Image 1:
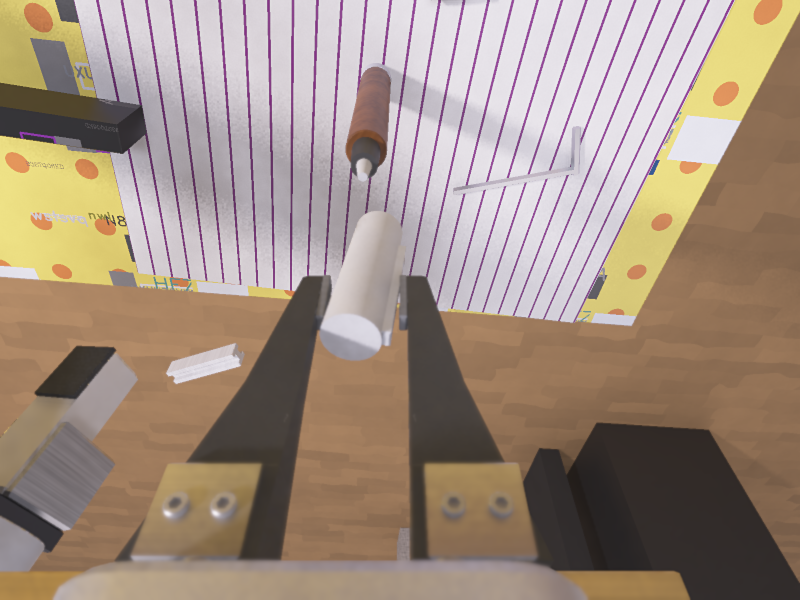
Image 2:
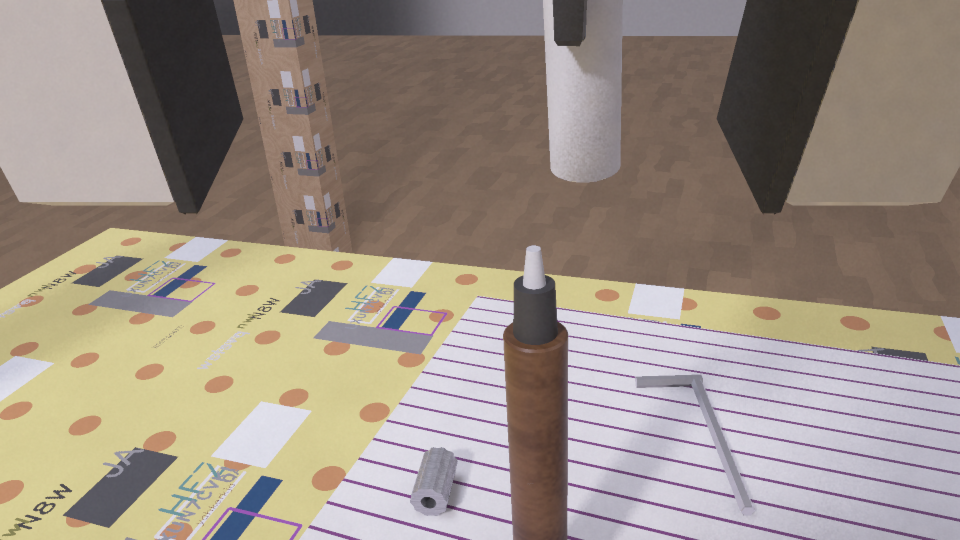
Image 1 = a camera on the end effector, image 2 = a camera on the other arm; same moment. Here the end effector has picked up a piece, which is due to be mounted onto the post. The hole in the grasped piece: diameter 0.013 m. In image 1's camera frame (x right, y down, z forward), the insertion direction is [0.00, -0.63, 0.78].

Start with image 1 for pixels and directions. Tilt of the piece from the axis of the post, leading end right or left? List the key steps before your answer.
Leading end at (379, 231)
50 mm back along its center line: (354, 323)
If it were straight, that would be at (373, 326)
The difference has a component of 19.0 px left
At about 3.68 px/mm, that's 19.0 / 3.68 = 5.2 mm
Its back end leans asin(5.2 / 50) = 6° that way, so its leading end points right
So: Right
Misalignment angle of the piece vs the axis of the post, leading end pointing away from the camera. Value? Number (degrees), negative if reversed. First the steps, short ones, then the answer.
If it were straight, the piece would be seen about 31° from end-on
It's seen about 31° from end-on
Its back end leans 31 - 31 = 0°
So: 0
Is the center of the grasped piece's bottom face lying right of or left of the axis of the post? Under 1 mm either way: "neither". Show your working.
Leading end at (379, 231), post at (362, 176)
Gap along the axis ≈ 19.1 mm
Pushed straight on, it lands at (381, 205)
Its miss has a component of 21.2 px right
Scale that way ≈ 2.67 px/mm
Offset = 21.2 / 2.67 = 7.9 mm
So: Right
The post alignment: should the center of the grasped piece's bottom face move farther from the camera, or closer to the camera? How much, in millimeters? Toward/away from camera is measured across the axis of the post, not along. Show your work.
Image 1: leading end at (379, 231), post at (362, 176)
Image 2: leading end at (585, 167), post at (533, 248)
Let g be the gap along the axis, d the offset away from image 1's camera, and s the offset to the right in image 1
s ≈ 7.9 mm
In image 1 it looks 17.5 mm out along the axis: 0.42 g + 0.91 d - 0.05 s = 17.5
In image 2 it looks 19.1 mm out along the axis: 0.89 g - 0.13 d + 0.43 s = 19.1
Solving: g = 19.2 mm, d = 10.8 mm
So: Closer, 10.8 mm
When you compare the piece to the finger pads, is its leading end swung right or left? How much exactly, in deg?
Right, 6°
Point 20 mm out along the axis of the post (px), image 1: (359, 202)
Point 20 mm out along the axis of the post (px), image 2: (531, 172)
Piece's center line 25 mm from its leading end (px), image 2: (583, 63)
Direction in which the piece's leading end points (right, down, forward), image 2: [0.10, 0.83, 0.55]
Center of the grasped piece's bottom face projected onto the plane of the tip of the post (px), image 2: (584, 239)
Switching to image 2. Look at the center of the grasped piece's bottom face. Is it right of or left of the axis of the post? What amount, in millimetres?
Right, 12.5 mm
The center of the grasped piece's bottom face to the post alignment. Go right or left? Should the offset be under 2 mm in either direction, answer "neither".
Left
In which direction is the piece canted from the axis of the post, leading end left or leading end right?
Right
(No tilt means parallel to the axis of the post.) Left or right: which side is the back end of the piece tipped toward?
Left
